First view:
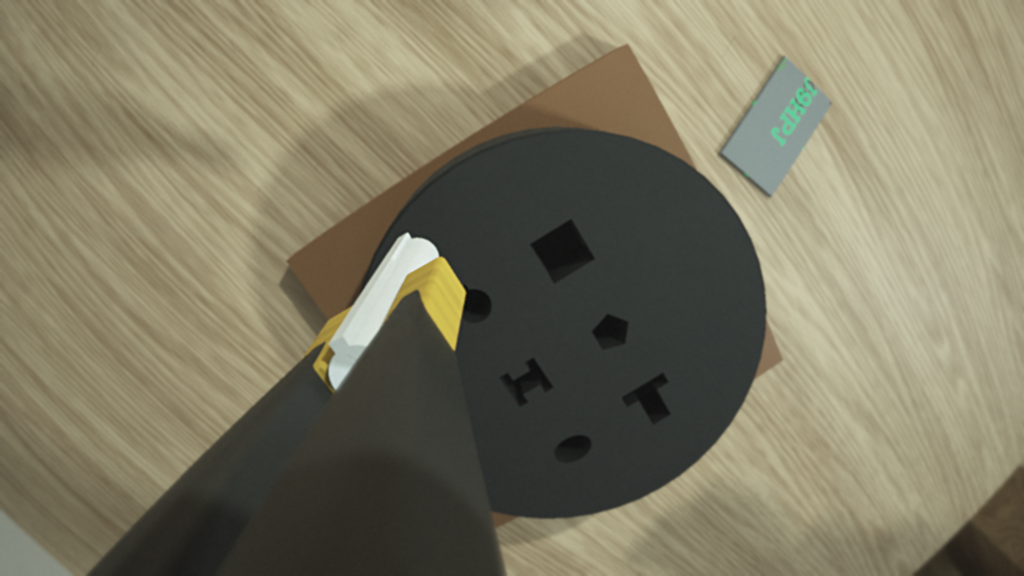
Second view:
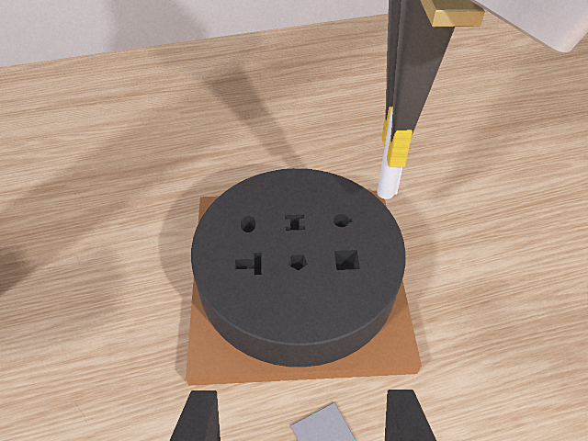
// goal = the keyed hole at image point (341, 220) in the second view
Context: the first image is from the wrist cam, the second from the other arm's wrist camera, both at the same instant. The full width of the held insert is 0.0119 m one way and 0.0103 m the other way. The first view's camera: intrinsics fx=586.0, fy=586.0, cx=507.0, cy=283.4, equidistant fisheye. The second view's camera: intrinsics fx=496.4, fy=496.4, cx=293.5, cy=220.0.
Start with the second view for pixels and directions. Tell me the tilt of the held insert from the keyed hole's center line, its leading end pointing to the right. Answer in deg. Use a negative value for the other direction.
2
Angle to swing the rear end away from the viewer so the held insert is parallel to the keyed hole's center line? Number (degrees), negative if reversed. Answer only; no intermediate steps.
-5
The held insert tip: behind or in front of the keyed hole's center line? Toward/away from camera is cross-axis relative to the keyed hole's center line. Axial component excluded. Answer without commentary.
behind
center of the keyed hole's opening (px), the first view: (473, 306)
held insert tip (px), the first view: (417, 258)
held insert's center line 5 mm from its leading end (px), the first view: (414, 264)
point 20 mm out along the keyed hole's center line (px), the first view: (475, 330)
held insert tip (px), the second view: (385, 193)
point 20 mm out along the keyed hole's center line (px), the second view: (344, 200)
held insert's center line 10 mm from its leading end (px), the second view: (387, 180)
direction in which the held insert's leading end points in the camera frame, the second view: [0.00, 0.68, 0.73]
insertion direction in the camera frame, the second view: [-0.01, 0.62, 0.79]
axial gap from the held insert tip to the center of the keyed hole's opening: 25 mm
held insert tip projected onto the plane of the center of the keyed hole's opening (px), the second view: (379, 218)
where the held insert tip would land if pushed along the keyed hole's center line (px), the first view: (424, 236)
